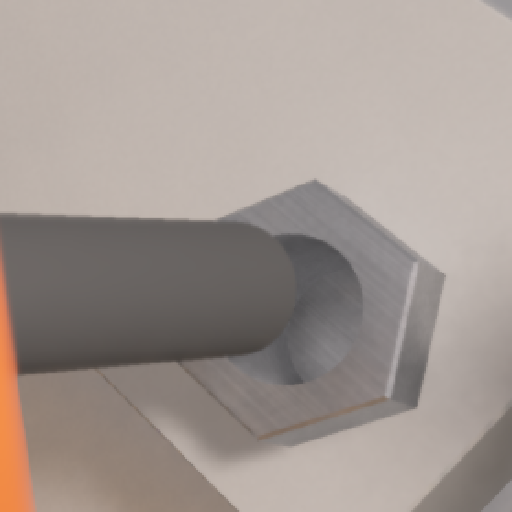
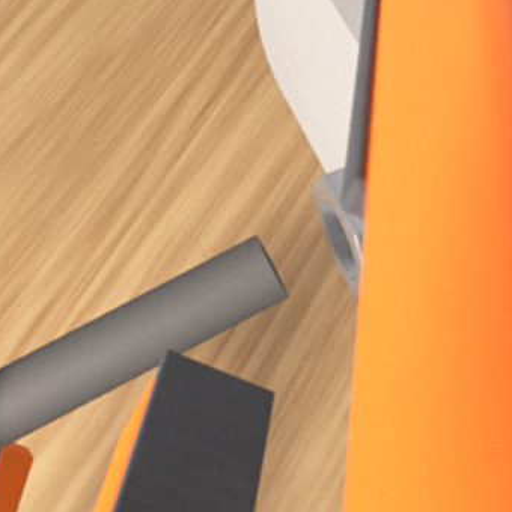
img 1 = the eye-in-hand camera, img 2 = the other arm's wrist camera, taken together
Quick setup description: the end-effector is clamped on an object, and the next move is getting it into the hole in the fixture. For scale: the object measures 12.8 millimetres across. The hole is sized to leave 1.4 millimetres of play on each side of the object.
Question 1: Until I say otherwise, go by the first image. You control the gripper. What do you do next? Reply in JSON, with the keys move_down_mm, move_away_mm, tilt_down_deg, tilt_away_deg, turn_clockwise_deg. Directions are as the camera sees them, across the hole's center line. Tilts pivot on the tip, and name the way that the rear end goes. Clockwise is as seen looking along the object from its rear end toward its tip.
{"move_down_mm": 0.1, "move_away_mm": -0.2, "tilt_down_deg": -11, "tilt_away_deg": -4, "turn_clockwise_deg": 0}
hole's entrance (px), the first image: (285, 309)
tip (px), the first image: (233, 288)
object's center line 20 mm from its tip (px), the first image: (113, 291)
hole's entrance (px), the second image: (339, 240)
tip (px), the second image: (272, 266)
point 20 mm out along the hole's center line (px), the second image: (236, 281)
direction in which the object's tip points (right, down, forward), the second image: [0.88, -0.46, 0.07]
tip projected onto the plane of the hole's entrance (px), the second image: (338, 239)
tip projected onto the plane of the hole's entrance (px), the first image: (284, 307)
